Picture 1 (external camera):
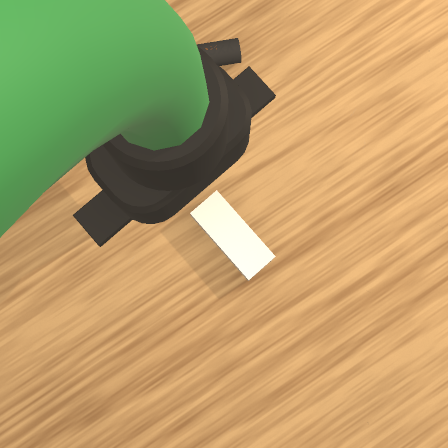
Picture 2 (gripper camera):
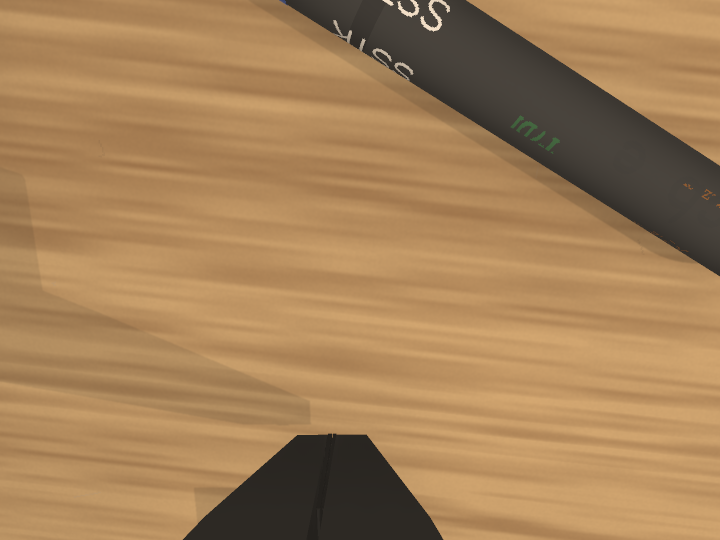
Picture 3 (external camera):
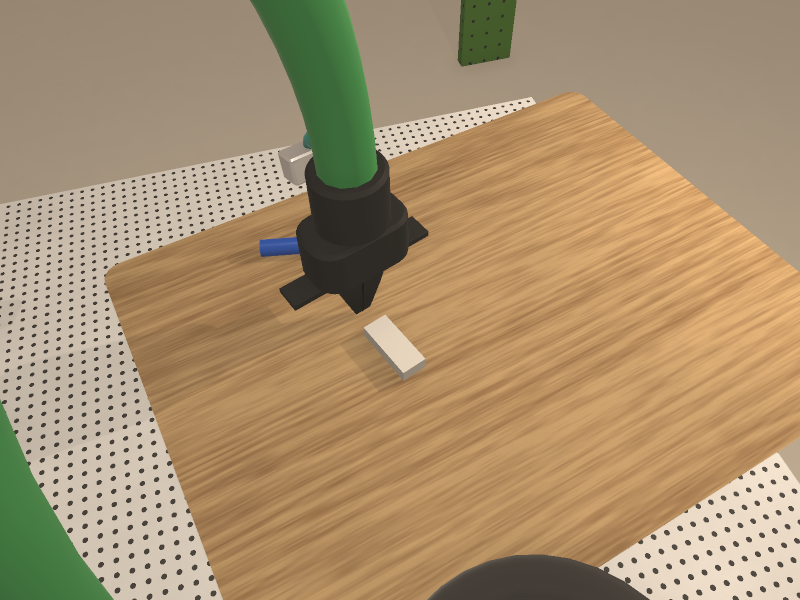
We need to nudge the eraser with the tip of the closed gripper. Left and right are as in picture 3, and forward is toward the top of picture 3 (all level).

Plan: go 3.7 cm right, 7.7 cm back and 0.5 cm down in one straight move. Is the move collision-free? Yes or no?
No
